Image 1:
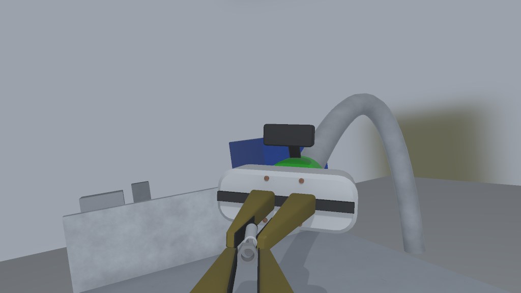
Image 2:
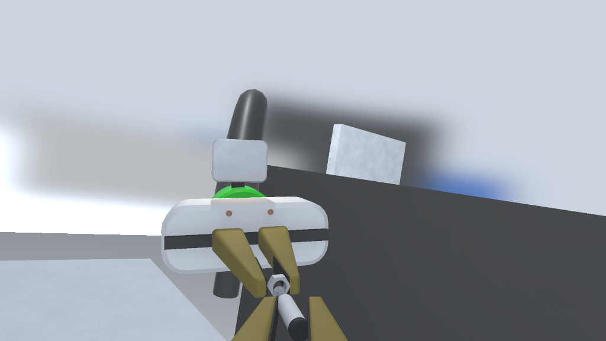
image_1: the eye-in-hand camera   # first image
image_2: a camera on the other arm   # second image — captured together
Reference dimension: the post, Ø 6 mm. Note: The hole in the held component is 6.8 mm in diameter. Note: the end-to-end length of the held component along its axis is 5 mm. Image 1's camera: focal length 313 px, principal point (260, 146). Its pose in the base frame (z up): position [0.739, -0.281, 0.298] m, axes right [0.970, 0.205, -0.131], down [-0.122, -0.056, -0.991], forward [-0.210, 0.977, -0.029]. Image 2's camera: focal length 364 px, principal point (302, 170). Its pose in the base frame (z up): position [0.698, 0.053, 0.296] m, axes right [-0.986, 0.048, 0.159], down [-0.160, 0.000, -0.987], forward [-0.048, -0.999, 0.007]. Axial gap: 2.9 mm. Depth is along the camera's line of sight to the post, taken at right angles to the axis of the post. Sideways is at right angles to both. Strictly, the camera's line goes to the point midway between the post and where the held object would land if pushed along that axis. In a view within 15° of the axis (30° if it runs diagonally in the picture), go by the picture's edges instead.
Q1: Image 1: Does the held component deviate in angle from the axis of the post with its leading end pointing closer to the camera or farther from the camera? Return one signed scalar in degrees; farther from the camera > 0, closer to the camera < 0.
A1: 0.0
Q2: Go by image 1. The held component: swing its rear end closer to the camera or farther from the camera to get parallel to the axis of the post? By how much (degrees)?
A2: 0.0°
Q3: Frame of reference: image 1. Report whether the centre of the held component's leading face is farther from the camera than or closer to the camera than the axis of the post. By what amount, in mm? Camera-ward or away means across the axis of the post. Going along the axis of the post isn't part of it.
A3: 1.1 mm closer
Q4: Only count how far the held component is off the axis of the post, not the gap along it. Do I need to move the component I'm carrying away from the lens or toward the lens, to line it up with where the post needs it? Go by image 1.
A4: I need to move it away from the lens.
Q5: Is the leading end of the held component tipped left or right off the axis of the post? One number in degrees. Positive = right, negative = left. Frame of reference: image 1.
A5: -4.1
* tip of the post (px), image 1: (249, 251)
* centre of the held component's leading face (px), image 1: (247, 251)
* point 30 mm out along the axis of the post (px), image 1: (247, 277)
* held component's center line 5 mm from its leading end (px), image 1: (247, 255)
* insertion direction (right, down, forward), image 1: [0.00, -0.04, 1.00]
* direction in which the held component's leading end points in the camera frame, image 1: [-0.07, -0.05, 1.00]
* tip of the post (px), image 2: (278, 292)
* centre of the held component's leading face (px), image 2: (279, 287)
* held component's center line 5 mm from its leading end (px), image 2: (277, 284)
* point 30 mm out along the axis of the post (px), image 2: (268, 273)
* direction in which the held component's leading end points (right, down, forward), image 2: [0.32, 0.02, -0.95]
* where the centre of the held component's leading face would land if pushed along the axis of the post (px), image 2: (281, 289)
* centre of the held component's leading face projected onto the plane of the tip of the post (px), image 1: (247, 249)
